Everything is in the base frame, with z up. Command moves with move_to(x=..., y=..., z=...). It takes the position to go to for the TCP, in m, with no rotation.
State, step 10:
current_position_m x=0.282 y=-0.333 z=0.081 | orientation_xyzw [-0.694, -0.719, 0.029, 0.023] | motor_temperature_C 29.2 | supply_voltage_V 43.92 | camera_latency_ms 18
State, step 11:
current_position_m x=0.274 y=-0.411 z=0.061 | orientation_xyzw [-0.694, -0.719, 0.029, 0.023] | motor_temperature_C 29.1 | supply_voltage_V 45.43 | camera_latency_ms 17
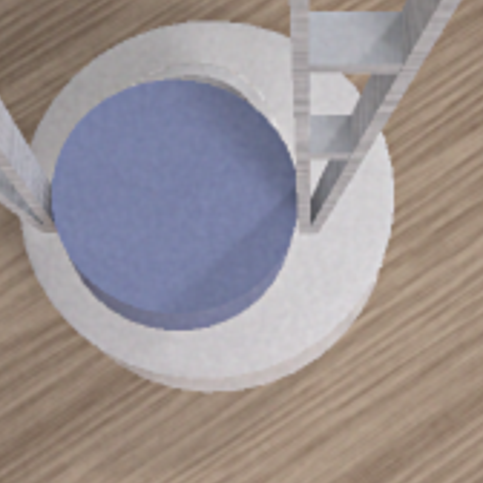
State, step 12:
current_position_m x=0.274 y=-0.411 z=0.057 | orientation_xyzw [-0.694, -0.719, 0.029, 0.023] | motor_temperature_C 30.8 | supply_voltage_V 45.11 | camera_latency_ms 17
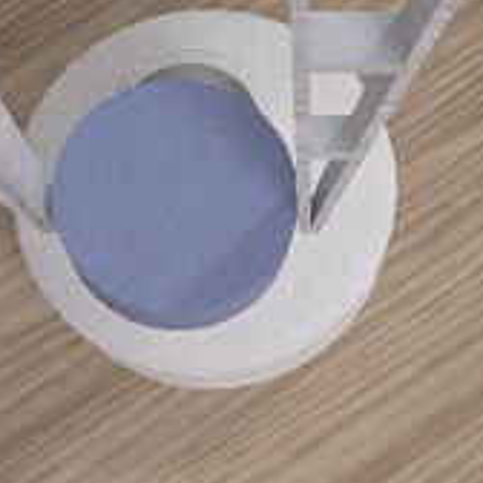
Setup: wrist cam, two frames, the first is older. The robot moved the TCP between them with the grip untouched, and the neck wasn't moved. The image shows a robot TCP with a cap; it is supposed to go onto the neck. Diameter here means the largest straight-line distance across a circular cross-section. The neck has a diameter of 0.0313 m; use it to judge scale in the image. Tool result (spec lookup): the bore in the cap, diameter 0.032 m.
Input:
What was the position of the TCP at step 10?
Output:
x=0.282 y=-0.333 z=0.081
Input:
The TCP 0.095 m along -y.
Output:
move_to(x=0.274, y=-0.506, z=0.057)
